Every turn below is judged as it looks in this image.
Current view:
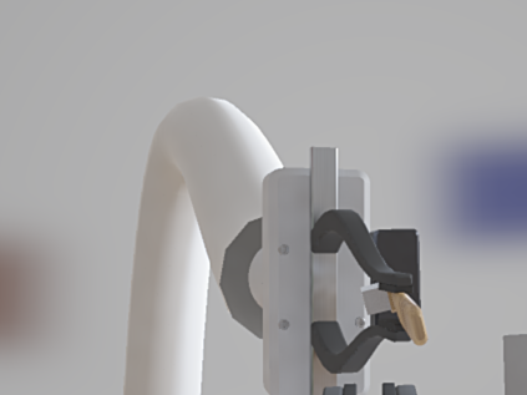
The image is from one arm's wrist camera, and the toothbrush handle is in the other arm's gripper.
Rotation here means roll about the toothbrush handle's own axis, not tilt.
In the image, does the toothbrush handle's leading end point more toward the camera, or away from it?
toward
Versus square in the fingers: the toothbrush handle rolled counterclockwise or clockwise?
counterclockwise
